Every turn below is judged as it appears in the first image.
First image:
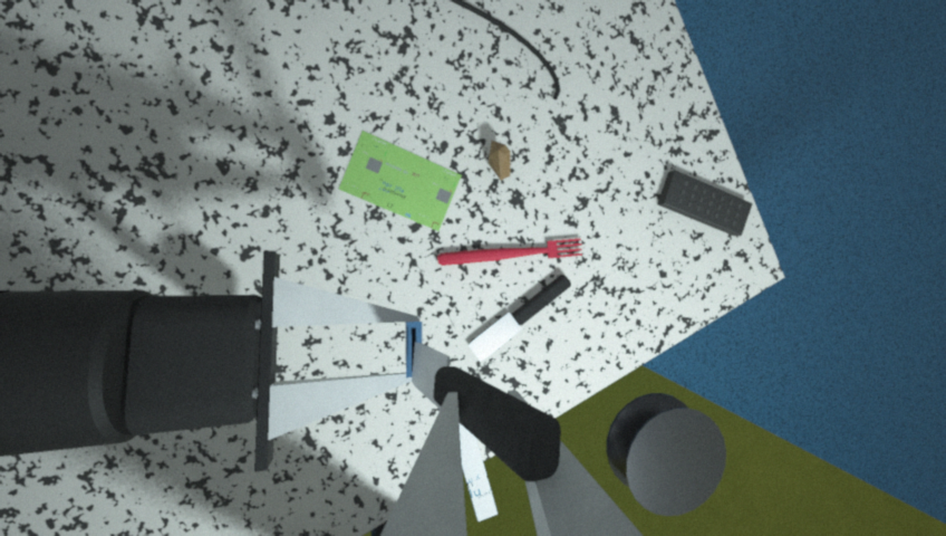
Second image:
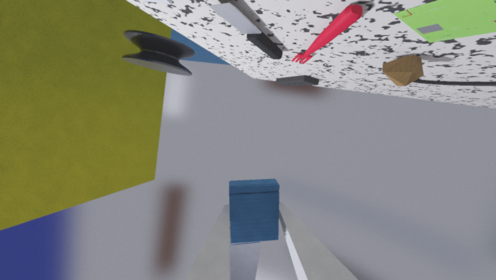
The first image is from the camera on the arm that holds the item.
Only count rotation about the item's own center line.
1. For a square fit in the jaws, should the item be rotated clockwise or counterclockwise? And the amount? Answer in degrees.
6 deg counterclockwise
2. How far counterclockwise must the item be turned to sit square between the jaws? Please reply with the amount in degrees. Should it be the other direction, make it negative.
6
